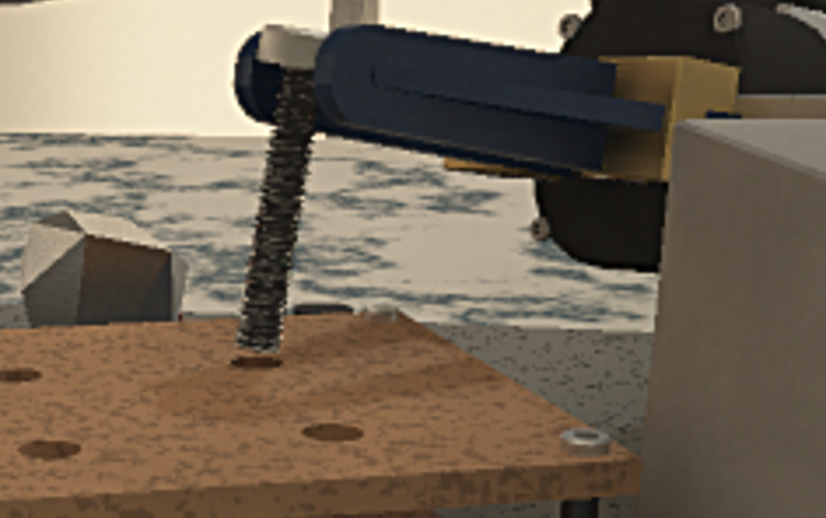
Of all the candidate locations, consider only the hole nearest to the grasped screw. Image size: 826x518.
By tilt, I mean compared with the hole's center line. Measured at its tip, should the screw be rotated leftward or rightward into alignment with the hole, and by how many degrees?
Rightward, 8°
